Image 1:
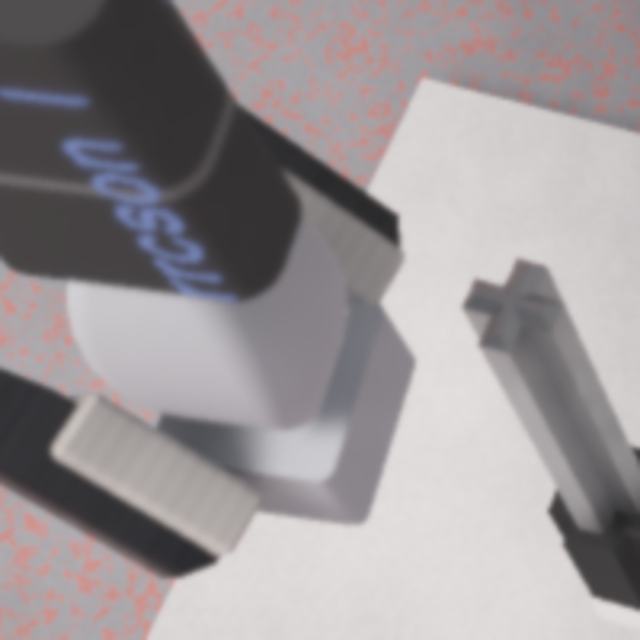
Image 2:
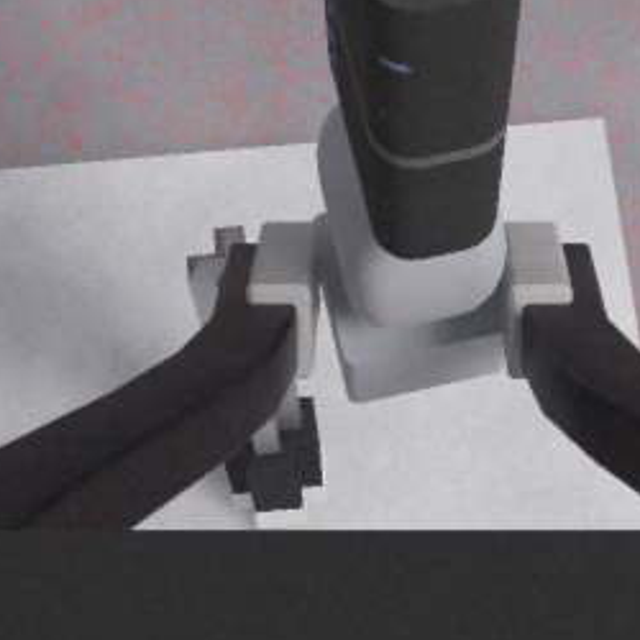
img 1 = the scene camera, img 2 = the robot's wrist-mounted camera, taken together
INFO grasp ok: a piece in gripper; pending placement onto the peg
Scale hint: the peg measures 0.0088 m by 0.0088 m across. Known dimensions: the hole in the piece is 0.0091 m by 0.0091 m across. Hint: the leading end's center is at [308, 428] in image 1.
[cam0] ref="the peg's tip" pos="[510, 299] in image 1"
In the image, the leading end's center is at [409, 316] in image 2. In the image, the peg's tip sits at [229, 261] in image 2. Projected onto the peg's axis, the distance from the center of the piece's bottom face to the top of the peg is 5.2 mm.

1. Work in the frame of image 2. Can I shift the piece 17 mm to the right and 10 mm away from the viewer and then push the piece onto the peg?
Not yet. That move goes the wrong way. Twist the piece 7.9 degrees clockwise, as seen from its tail end. Shift the piece 17 mm to the left and 10 mm away from the viewer. Then guide it straight on.

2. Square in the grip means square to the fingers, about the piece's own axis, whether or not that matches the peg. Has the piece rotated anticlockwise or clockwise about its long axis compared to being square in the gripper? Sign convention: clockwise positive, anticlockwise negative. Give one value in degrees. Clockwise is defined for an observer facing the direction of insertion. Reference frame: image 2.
-13.5
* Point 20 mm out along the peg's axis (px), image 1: [458, 197]
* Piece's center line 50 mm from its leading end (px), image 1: [86, 144]
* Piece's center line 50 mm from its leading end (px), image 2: [411, 50]
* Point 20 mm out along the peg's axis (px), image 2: [209, 171]
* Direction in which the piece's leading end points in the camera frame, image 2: [0.00, 0.40, 0.91]
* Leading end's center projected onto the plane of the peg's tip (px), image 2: [409, 336]
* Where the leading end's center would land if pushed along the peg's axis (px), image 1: [325, 451]
